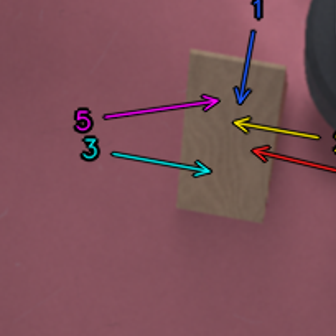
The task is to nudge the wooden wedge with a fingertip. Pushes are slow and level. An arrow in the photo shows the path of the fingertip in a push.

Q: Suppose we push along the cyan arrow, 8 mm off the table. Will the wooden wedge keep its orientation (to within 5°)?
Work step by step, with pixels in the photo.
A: The push goes from [112, 153] to [208, 171].
In the photo, it goes mostly right.
The center of mass is at [234, 121].
The push's line passes below the center of mass.
Pushing right, below the center of mass, turns it counterclockwise.
Answer: No.
